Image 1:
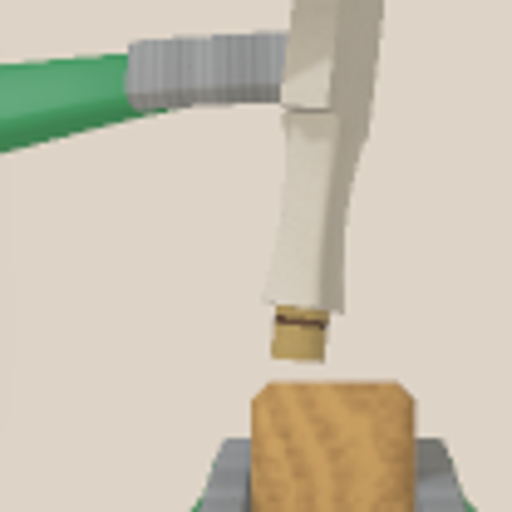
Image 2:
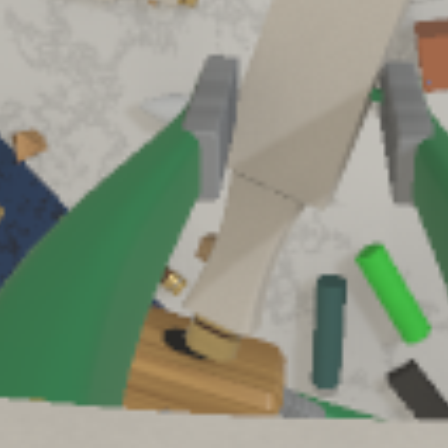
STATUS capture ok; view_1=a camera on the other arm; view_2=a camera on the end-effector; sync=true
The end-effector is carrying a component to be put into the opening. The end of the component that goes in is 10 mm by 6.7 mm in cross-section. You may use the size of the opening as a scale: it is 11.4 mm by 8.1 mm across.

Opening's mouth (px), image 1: (329, 381)
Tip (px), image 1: (297, 360)
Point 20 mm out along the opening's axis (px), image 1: (329, 246)
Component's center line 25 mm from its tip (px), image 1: (318, 189)
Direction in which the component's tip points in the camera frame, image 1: [-0.12, 0.99, 0.12]
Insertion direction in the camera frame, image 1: [0.00, 1.00, 0.08]
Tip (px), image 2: (208, 349)
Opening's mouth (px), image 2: (191, 343)
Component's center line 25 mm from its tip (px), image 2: (253, 231)
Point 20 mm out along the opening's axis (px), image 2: (220, 257)
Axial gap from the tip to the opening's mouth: 3.1 mm
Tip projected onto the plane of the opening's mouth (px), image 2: (204, 361)
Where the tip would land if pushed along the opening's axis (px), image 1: (297, 381)
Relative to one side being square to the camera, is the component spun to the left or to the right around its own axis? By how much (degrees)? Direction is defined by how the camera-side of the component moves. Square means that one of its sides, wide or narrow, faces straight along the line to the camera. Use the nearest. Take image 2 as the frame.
Can't tell exactly from this view: probably between 33° left and 2° right. A closer look or another angle would help.
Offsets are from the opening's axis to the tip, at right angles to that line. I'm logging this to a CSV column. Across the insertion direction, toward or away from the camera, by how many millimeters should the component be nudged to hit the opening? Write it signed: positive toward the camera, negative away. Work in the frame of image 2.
-4.5
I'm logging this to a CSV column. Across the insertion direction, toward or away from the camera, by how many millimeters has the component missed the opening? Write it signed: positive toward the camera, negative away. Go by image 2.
4.5
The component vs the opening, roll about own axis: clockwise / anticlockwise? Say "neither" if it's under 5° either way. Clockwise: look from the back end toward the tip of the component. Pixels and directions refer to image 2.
Clockwise
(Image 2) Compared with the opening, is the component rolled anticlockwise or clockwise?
Clockwise
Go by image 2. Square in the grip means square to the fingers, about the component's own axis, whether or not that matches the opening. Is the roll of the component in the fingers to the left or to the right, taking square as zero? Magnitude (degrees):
16° left
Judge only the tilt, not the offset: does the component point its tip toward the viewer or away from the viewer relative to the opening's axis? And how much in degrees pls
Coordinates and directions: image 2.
7° toward
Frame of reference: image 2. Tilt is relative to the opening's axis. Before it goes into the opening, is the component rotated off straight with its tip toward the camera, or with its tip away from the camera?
It's rotated with its tip toward the camera.
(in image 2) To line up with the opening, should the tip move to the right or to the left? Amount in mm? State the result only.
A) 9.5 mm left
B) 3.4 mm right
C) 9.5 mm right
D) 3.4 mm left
D
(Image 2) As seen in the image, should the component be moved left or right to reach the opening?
Left
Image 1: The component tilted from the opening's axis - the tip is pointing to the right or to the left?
Left
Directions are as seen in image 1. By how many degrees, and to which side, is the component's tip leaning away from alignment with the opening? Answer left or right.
7 degrees, left
